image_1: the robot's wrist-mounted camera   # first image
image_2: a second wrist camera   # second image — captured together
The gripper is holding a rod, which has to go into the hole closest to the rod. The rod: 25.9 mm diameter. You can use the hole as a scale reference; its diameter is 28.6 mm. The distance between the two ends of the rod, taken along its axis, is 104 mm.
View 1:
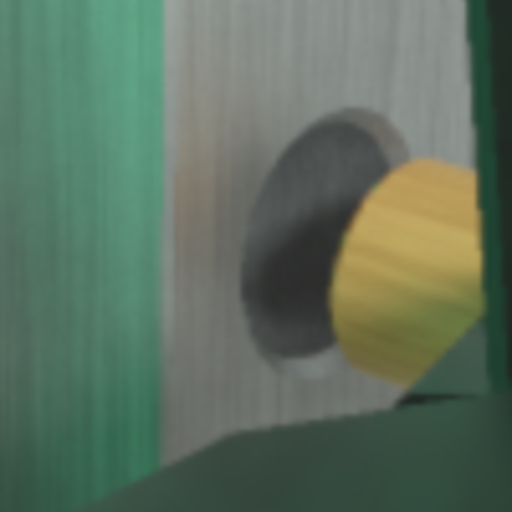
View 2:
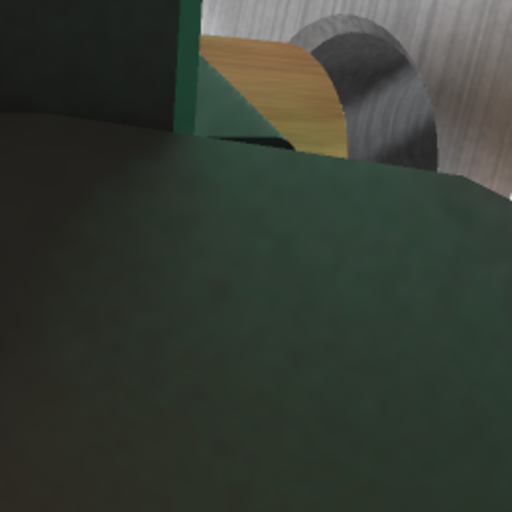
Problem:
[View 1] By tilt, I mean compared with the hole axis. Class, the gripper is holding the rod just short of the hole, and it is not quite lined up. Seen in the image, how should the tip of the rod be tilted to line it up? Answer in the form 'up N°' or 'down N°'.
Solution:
down 2°

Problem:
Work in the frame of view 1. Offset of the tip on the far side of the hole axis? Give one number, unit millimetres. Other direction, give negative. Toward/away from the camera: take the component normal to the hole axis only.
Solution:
0

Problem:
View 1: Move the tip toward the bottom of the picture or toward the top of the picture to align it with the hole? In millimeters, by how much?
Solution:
0 mm

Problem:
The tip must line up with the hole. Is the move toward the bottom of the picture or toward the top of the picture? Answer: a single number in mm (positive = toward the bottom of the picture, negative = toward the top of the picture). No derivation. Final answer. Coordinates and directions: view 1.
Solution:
0
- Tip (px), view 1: (393, 264)
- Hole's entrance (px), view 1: (336, 245)
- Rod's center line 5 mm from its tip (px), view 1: (430, 276)
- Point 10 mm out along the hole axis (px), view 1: (408, 266)
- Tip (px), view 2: (281, 156)
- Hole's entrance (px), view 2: (337, 155)
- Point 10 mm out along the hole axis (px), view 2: (266, 155)
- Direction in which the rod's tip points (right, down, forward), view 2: [0.91, 0.06, 0.41]
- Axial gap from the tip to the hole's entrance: 8 mm
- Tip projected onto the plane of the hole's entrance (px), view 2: (340, 156)
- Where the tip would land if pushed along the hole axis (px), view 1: (333, 246)
